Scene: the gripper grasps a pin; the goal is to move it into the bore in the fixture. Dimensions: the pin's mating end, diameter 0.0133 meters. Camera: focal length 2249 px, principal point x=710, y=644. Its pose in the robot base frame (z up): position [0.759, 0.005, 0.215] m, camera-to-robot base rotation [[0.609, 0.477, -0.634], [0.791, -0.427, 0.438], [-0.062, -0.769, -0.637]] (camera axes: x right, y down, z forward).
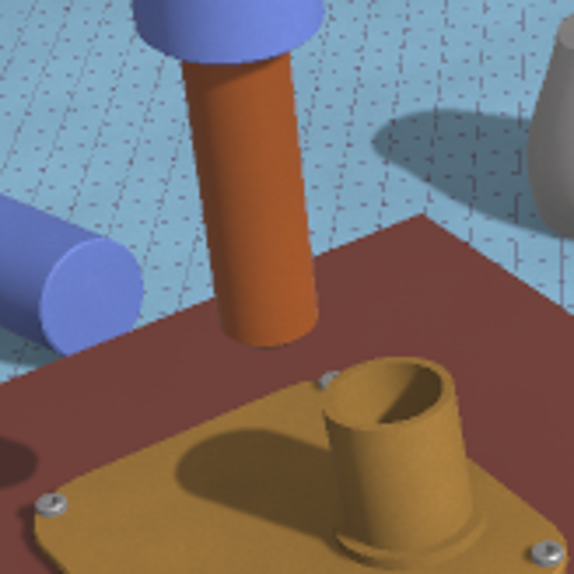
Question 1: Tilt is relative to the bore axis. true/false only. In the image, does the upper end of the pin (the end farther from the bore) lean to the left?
false
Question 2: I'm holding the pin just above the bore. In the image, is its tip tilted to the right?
No
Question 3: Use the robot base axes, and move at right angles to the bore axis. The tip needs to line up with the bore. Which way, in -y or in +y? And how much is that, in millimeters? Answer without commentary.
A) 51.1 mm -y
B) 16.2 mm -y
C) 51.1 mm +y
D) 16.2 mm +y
D
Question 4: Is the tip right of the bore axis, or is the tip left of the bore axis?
left
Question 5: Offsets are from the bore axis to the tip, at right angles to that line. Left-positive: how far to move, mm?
-14.2 mm
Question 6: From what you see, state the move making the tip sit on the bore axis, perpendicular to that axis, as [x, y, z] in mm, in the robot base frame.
[-1.4, 16.2, 0.0]
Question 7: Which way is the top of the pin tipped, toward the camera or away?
toward
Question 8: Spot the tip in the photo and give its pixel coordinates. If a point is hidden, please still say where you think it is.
x=269, y=328
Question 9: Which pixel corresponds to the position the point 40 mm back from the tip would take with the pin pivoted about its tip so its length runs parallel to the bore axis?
x=209, y=51
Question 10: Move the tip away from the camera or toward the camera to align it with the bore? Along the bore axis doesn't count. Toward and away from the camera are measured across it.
away
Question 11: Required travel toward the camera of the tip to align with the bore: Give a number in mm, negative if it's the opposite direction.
-7.9
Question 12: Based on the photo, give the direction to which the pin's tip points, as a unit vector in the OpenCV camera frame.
[-0.03, 0.73, 0.69]
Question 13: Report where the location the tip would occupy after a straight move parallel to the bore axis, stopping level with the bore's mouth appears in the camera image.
x=293, y=440
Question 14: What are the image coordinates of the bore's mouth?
x=387, y=392
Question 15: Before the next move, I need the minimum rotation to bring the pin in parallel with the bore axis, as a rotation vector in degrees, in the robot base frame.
[2, -6, 0]
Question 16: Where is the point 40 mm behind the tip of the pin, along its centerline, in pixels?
x=235, y=60
